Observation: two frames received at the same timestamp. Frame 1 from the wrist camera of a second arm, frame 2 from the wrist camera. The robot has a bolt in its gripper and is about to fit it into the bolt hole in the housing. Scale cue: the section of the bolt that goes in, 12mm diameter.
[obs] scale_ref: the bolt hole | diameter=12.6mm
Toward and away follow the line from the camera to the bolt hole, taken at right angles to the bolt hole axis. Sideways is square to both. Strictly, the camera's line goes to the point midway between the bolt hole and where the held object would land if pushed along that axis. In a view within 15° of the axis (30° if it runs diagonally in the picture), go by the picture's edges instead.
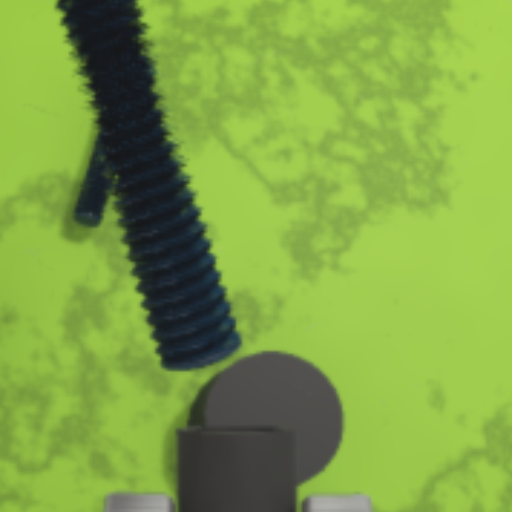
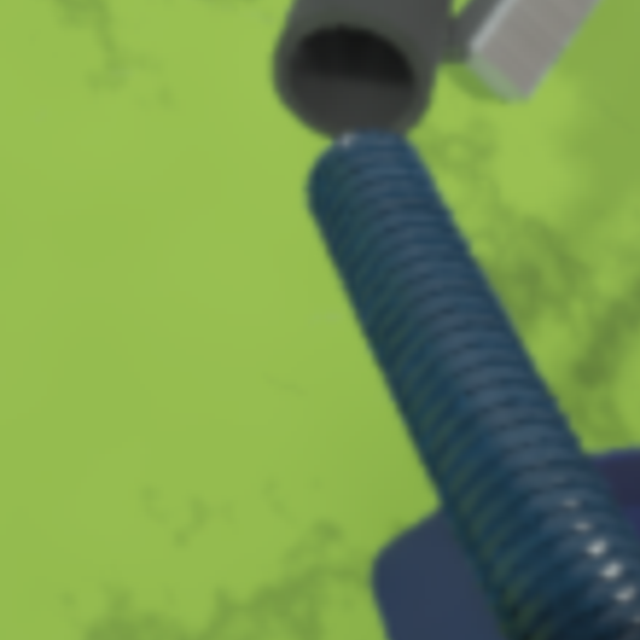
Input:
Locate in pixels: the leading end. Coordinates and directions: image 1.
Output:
(201, 355)
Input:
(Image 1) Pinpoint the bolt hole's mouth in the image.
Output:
(236, 429)
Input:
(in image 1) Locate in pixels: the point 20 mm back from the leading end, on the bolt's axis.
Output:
(158, 216)
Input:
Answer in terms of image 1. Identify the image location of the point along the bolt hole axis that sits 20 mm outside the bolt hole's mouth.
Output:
(235, 283)
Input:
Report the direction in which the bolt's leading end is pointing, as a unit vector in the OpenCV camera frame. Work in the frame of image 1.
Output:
[0.27, 0.96, -0.05]
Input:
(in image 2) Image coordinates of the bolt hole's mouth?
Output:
(351, 79)
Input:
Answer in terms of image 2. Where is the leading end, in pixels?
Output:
(363, 179)
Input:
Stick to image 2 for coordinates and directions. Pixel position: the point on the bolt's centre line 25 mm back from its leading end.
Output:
(450, 356)
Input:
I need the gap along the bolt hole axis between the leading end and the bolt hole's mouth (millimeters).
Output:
10.1
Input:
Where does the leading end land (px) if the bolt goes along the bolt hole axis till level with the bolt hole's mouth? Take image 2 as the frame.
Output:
(381, 113)
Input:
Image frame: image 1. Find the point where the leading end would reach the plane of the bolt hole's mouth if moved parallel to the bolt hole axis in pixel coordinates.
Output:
(202, 429)
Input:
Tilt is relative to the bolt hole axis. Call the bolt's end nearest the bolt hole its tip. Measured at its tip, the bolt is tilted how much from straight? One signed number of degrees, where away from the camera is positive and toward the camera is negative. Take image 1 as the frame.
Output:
+20°
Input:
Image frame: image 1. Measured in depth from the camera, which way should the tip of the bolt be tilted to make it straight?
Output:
Toward the camera
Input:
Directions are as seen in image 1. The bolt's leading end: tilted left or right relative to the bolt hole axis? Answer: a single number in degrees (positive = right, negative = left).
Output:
+16
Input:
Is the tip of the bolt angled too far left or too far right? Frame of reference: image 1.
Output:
Too far right
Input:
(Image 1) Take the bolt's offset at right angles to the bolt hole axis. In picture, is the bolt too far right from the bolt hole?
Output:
No
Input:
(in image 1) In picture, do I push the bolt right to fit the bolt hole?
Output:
Yes
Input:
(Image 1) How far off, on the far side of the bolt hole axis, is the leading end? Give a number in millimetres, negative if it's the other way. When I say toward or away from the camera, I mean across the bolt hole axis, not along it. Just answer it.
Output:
+0.8
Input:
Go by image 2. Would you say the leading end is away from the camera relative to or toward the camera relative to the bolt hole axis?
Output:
away
